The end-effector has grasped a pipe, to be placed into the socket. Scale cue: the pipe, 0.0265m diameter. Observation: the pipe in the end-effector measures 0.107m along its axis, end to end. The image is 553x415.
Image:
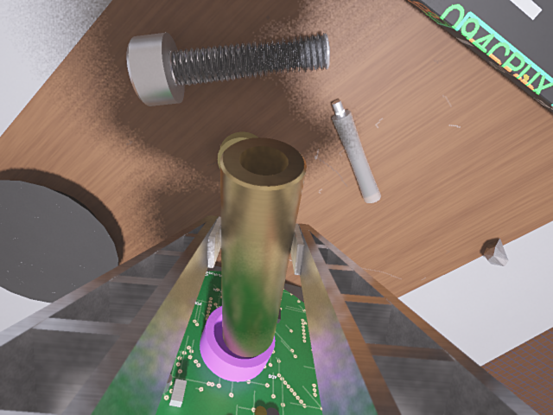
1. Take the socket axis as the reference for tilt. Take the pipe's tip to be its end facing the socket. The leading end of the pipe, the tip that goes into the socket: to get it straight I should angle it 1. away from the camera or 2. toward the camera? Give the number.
2
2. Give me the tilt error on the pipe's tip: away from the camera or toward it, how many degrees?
Away from the camera, 14°
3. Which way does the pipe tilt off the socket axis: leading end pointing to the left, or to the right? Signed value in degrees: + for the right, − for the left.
10
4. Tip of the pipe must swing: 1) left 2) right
1
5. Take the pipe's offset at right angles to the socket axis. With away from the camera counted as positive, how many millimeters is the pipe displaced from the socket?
-2.0 mm
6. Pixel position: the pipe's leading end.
x=248, y=331
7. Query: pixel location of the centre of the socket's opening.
x=241, y=333
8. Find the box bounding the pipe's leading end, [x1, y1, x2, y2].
[222, 307, 274, 357]
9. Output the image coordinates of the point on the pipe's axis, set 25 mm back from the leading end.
x=251, y=304
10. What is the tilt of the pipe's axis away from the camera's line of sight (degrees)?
27
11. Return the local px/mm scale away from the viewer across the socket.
1.6
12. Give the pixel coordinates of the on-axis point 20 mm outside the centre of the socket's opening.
x=252, y=308
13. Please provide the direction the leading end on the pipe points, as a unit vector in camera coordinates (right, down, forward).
[-0.08, 0.74, 0.67]
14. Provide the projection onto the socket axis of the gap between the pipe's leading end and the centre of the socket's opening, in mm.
6.6
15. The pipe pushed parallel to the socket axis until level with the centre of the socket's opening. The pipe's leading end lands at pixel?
x=244, y=338
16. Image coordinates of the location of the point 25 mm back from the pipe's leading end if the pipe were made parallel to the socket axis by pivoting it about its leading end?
x=264, y=299
